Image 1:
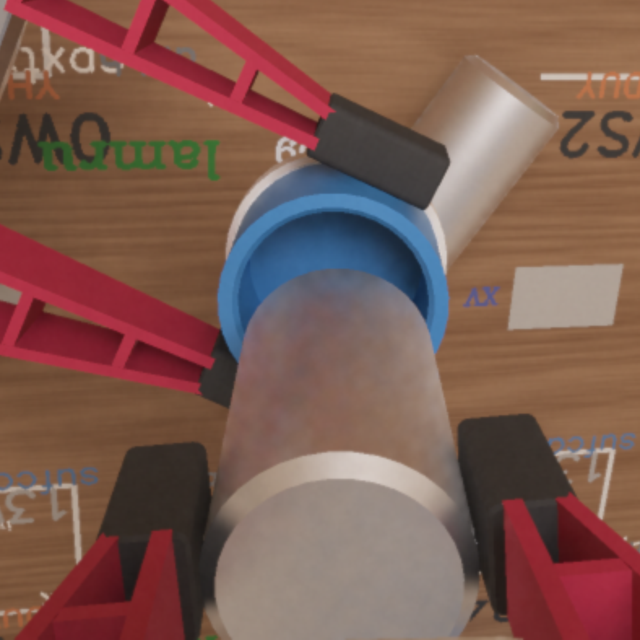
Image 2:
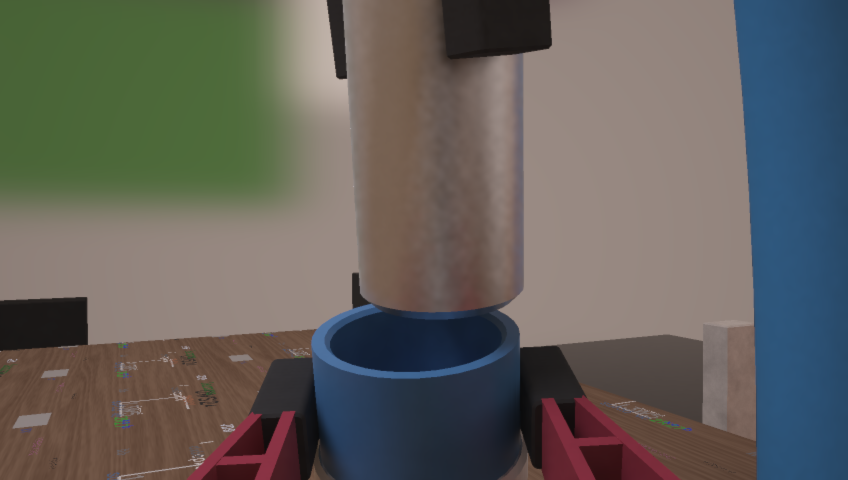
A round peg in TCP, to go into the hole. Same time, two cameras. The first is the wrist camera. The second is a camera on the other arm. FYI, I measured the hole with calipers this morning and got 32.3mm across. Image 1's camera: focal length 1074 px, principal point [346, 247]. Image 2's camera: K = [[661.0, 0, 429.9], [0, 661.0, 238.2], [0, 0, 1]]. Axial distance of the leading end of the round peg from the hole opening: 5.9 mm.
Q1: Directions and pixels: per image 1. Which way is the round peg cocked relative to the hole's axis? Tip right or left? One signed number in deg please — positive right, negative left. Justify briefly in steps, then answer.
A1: Tip at [337, 353]
50 mm back along its center line: [339, 521]
If it were straight, that would be at [329, 516]
The difference has a component of 10.1 px right
At about 8.31 px/mm, that's 10.1 / 8.31 = 1.2 mm
Its back end leans asin(1.2 / 50) = 1° that way, so its tip points left
Final answer: -1

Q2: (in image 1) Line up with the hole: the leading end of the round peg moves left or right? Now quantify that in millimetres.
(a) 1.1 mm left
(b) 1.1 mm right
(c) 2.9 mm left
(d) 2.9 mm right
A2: a

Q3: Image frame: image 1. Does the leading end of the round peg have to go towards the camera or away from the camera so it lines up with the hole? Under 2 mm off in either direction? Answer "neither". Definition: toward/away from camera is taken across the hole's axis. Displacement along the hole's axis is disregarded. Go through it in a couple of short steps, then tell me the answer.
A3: Image 1: tip at [337, 353], hole at [333, 305]
Image 2: tip at [442, 295], hole at [415, 332]
Let g be the gap along the axis, d the offset away from image 1's camera, and s the offset to the right in image 1
s ≈ 1.1 mm
In image 1 it looks 7.8 mm out along the axis: 0.35 g + 0.94 d - 0.01 s = 7.8
In image 2 it looks 6.7 mm out along the axis: 0.93 g + 0.14 d + 0.35 s = 6.7
Solving: g = 5.9 mm, d = 6.1 mm
Final answer: Towards

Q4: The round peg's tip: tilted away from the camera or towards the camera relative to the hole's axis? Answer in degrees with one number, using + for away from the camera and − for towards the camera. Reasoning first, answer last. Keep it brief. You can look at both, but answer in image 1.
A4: If it were straight, the round peg would be seen about 23° from end-on
It's seen about 24° from end-on
Its back end leans 24 - 23 = 1° away from the camera, so its tip points towards the camera
Final answer: -1
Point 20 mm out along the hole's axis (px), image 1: [330, 352]
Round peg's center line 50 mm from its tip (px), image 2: [433, 21]
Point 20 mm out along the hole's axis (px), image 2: [411, 228]
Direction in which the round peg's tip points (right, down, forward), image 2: [0.03, 0.98, 0.22]
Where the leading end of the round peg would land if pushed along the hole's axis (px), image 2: [442, 324]
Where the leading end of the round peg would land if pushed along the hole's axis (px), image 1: [337, 340]

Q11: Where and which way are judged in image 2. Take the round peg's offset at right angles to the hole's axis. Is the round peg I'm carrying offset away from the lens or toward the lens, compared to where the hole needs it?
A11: It's offset away from the lens.

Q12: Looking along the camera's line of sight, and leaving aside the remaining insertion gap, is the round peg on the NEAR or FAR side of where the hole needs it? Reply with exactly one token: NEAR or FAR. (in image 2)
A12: FAR
